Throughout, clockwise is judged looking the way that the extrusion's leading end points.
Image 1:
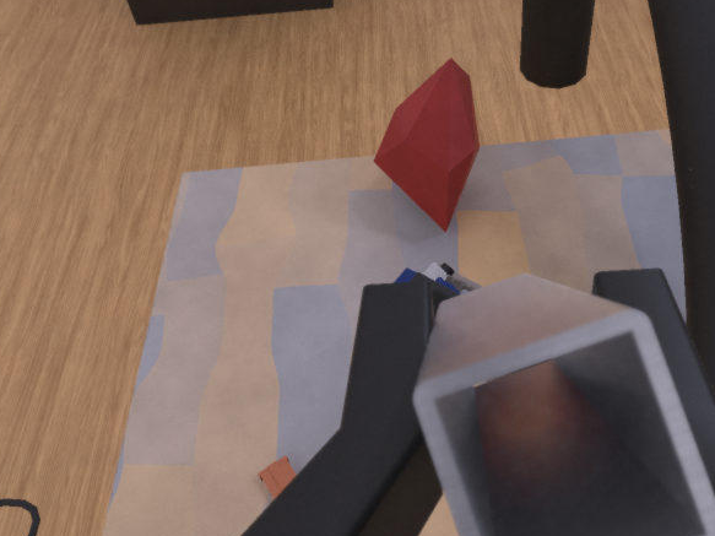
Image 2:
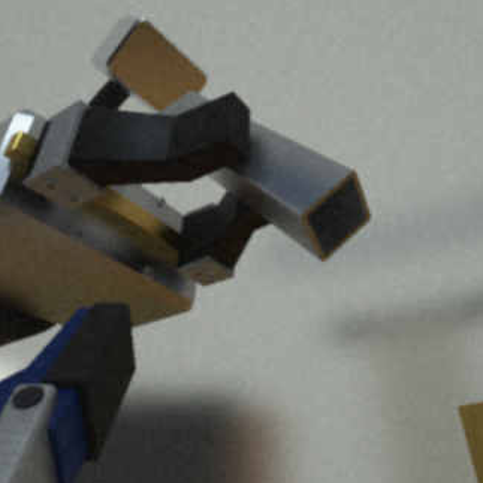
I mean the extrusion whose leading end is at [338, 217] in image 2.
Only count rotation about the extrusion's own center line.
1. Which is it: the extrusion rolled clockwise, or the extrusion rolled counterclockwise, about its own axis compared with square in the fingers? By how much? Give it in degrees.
16° counterclockwise
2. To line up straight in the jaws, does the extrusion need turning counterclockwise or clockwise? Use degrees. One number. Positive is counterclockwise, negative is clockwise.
-16
